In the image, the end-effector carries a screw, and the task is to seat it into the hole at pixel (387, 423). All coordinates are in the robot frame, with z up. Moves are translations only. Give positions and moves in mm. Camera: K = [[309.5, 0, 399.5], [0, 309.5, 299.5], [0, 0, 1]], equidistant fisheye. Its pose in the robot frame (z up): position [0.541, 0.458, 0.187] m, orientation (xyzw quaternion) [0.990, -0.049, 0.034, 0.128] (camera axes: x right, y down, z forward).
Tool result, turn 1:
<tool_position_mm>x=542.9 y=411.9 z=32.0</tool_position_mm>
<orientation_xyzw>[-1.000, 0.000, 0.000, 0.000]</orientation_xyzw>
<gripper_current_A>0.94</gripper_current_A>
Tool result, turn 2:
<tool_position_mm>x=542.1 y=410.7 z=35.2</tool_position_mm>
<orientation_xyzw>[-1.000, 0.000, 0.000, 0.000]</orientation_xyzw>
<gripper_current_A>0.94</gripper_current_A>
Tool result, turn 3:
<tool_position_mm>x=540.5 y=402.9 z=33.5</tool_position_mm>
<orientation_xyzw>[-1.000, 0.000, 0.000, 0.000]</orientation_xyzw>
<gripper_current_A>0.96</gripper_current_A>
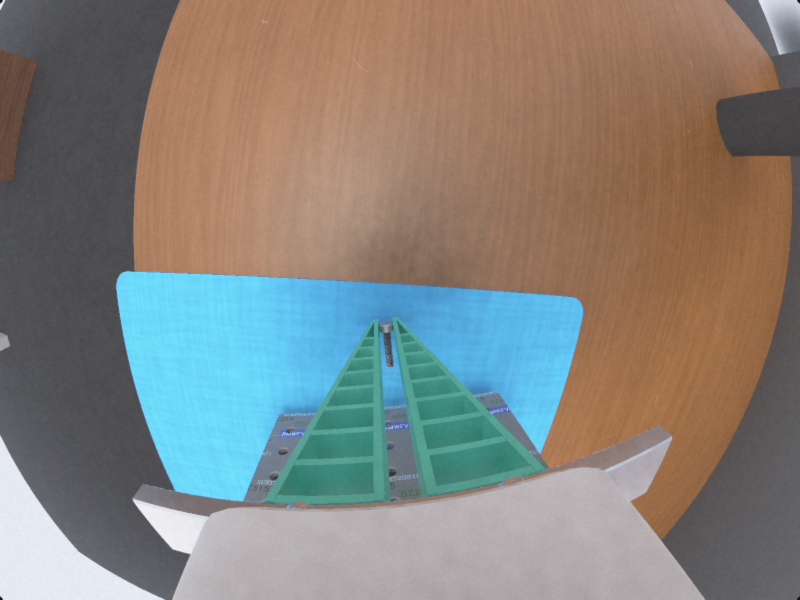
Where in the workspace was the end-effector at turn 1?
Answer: x=542.9 y=411.9 z=32.0
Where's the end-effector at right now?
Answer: x=540.5 y=402.9 z=33.5
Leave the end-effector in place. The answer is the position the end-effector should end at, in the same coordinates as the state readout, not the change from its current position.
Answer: x=540.5 y=402.9 z=33.5
